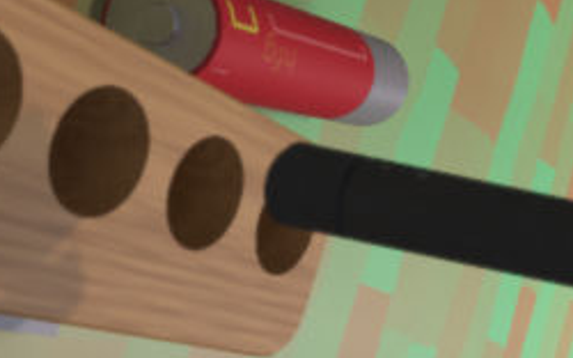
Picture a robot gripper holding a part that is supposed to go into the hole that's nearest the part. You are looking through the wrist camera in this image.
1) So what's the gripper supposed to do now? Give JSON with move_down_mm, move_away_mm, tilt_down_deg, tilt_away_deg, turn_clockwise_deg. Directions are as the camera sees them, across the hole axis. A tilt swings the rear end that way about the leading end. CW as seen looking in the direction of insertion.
{"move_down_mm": 0.8, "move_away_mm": -0.6, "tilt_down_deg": -1, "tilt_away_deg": 0, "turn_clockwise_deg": 0}
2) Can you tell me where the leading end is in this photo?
[284, 181]
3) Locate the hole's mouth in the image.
[101, 151]
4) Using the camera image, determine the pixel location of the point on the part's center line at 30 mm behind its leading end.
[528, 234]
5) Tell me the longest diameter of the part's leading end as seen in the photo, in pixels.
69 px
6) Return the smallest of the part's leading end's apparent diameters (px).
39 px
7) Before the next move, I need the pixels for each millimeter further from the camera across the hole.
6.0
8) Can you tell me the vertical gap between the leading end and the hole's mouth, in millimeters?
22.0 mm
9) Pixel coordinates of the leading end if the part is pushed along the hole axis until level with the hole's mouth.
[107, 146]
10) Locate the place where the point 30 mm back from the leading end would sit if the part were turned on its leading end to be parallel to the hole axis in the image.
[528, 230]
